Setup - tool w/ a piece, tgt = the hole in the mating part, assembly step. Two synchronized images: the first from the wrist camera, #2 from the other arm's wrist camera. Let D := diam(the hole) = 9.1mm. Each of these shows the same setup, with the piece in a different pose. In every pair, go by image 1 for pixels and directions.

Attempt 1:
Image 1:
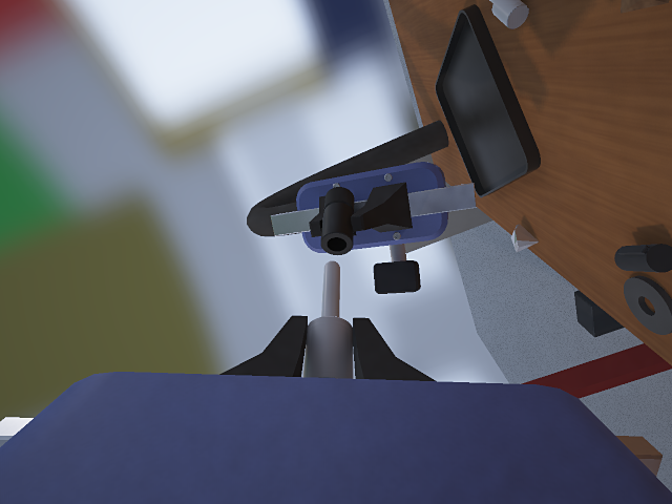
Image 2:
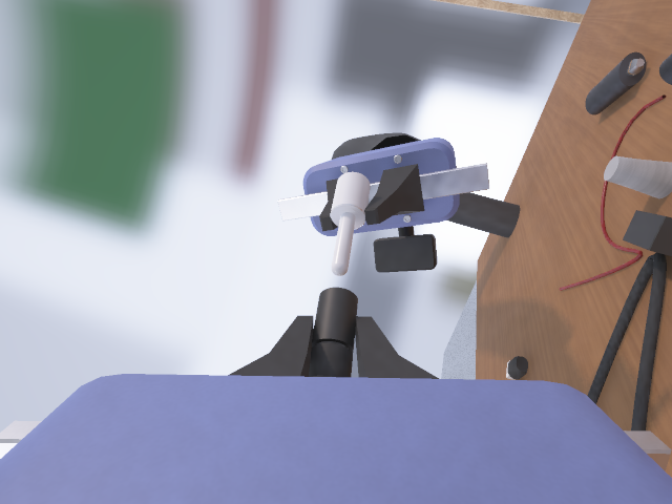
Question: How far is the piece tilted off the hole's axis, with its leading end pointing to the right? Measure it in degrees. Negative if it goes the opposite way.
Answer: -2
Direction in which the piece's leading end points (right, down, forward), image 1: [0.02, -0.72, 0.70]

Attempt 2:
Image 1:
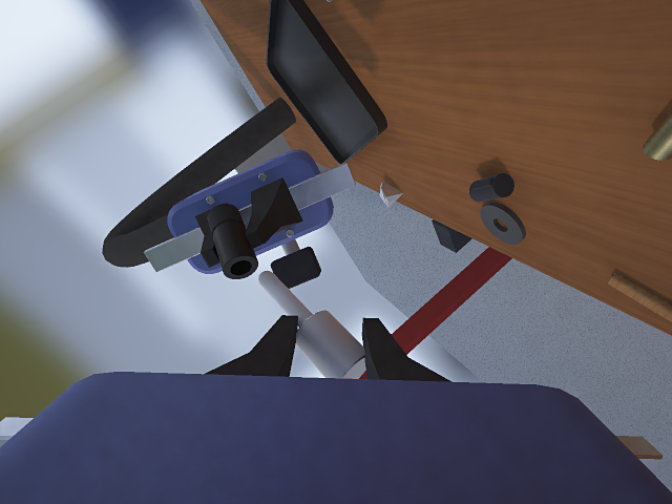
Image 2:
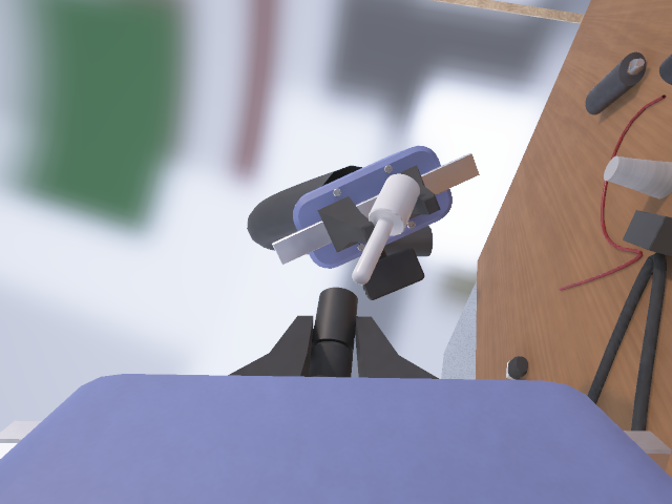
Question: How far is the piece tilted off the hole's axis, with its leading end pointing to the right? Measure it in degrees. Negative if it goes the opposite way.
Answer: -18
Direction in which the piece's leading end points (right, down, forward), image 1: [-0.66, -0.57, 0.49]
